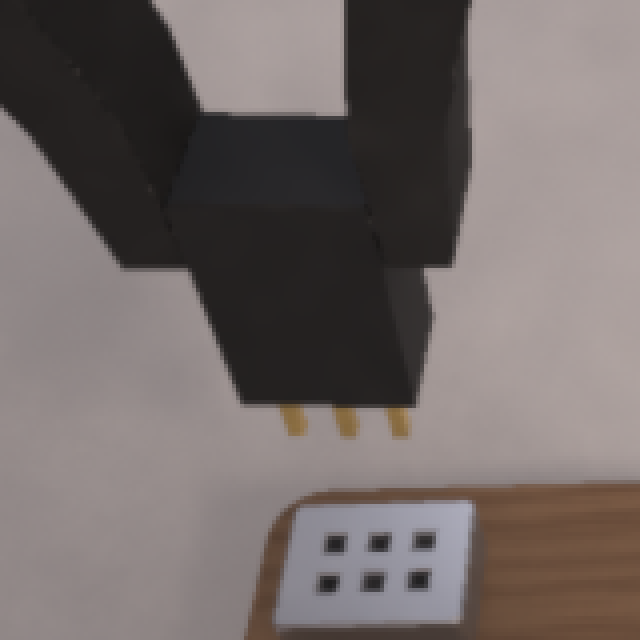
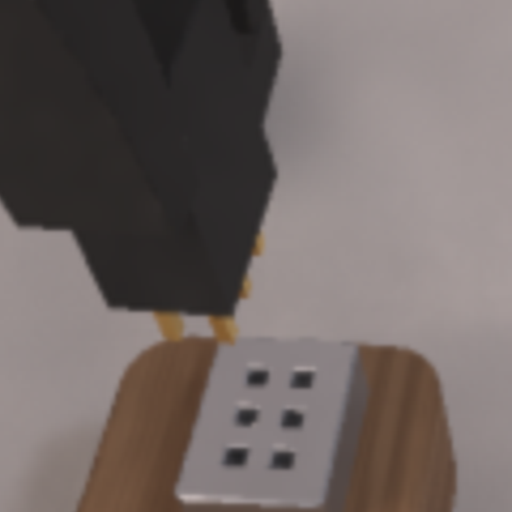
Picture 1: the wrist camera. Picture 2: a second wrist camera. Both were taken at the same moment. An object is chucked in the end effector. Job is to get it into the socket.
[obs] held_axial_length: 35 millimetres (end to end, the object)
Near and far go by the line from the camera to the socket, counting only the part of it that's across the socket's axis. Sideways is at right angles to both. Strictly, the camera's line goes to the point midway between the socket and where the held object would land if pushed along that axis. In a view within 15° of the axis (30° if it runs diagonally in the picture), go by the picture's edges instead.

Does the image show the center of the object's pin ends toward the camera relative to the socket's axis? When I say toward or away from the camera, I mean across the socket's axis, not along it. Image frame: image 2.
Yes
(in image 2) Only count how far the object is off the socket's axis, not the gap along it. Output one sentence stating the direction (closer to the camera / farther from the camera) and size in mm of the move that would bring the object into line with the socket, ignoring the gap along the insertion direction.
Move it 3.5 mm farther from the camera.
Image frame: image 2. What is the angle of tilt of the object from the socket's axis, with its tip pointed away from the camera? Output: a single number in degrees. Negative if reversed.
+2.0
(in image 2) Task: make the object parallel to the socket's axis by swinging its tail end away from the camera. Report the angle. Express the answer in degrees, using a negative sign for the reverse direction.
+2.0
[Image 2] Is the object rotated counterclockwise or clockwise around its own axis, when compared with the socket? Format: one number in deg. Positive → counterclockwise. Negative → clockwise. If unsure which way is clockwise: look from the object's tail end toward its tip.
-1.6
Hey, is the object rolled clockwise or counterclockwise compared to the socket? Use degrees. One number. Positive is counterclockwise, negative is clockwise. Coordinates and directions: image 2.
-1.6
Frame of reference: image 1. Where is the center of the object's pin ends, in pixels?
[355, 410]
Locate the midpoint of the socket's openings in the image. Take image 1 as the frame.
[376, 561]
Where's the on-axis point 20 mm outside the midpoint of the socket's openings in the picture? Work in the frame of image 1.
[336, 461]
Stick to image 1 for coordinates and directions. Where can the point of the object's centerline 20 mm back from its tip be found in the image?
[315, 278]
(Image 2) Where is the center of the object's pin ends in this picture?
[216, 290]
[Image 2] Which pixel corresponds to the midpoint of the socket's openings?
[269, 416]
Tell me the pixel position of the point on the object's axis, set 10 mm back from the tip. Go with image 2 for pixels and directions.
[191, 226]
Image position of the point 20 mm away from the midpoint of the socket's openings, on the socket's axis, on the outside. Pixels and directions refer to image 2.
[231, 307]
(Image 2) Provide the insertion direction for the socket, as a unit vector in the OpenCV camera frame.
[0.01, 0.66, 0.75]
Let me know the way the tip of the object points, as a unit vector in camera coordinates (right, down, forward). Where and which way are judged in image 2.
[0.01, 0.63, 0.78]
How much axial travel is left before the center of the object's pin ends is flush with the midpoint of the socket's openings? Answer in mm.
27.5 mm
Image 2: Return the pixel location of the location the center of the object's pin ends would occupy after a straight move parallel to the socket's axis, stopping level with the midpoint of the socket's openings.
[270, 443]
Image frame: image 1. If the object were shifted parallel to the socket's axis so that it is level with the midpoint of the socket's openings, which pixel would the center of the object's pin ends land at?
[407, 553]
